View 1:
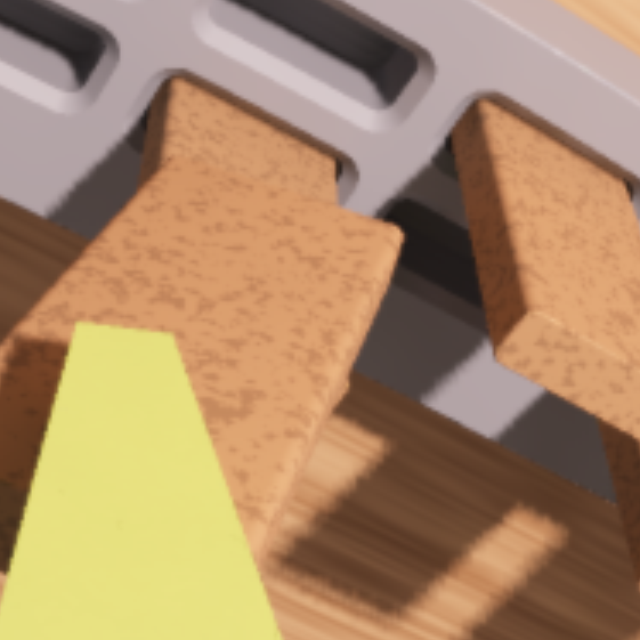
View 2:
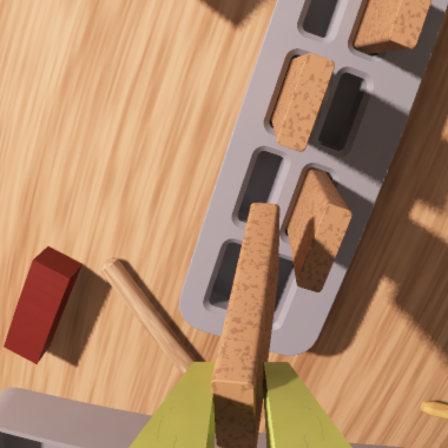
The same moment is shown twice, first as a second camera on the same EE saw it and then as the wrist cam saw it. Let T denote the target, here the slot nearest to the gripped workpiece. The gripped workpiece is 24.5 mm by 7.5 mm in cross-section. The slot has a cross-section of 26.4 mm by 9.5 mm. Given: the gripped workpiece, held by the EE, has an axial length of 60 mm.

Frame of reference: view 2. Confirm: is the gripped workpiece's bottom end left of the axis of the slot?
No
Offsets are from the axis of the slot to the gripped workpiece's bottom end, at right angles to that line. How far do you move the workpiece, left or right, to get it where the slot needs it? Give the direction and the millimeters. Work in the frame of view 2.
1 mm left
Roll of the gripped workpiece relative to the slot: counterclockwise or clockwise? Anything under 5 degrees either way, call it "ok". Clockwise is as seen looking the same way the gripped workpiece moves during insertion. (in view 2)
Counterclockwise
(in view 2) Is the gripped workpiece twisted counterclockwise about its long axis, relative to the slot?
Yes
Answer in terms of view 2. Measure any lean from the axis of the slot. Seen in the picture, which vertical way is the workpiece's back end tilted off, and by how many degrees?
Down, 15°
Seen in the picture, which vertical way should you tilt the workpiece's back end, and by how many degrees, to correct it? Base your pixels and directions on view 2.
Up, 15°
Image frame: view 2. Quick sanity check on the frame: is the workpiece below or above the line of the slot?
Below
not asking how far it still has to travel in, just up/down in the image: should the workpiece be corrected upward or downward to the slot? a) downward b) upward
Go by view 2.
b
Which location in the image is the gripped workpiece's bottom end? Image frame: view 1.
(277, 222)
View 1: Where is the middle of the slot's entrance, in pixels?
(315, 44)
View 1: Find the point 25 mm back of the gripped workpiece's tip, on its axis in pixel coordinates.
(206, 328)
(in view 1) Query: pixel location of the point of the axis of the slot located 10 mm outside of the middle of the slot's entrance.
(317, 79)
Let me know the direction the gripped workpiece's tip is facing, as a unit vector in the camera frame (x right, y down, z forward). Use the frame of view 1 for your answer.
[0.27, -0.53, 0.80]
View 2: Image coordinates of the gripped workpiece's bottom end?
(265, 242)
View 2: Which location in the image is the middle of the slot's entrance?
(260, 190)
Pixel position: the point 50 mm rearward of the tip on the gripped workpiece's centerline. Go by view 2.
(241, 386)
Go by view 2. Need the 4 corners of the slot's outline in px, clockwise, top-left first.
(259, 149), (286, 158), (261, 229), (235, 221)
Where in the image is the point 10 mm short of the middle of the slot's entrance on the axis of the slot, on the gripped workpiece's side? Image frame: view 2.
(260, 197)
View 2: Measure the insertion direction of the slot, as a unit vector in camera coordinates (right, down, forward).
[0.03, -0.33, 0.94]
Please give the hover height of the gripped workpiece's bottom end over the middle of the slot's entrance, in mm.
43 mm
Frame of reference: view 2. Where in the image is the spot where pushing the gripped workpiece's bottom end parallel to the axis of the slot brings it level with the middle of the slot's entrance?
(263, 203)
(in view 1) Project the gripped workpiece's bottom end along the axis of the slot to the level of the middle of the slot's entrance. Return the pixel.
(277, 45)
